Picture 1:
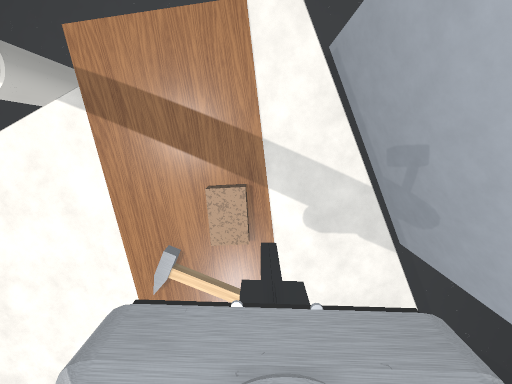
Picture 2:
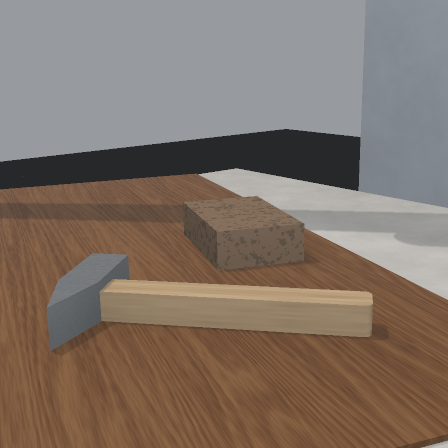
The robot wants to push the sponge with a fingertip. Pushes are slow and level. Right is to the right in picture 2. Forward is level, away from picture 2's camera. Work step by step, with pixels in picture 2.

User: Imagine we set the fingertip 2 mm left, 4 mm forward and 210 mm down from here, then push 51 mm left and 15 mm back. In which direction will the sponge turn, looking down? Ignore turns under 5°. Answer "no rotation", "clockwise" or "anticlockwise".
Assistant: Center of mass: [239, 229]
Path: [288, 215] to [229, 220]
Looking along the push, its line passes 45 mm right of the center of mass.
Pushing on the right turns it counterclockwise.
Answer: anticlockwise
